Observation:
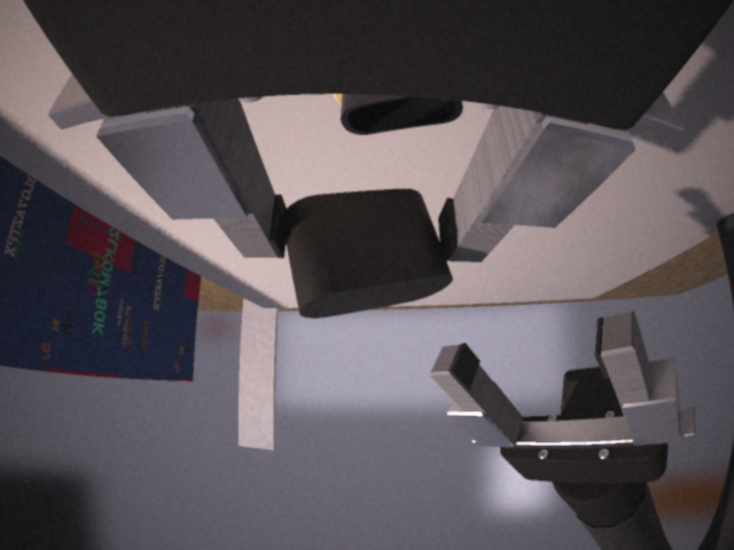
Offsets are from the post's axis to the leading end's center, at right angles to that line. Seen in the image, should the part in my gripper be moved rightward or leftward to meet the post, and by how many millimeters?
Rightward, 16.7 mm

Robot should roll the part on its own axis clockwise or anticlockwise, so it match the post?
anticlockwise

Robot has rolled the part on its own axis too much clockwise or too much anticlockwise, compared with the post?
clockwise

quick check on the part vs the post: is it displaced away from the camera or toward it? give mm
away from the camera, 13.9 mm

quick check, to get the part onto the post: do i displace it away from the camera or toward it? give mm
toward the camera, 13.9 mm

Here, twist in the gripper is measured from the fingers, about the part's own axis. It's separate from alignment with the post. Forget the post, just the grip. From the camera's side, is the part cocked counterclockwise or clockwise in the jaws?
clockwise

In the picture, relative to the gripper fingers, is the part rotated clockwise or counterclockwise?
It's rotated clockwise.

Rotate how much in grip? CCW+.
+12°

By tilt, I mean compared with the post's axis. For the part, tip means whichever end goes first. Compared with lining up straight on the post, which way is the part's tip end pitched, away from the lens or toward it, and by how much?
Away from the lens, 4°

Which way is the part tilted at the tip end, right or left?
Left

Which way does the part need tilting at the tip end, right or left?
Right
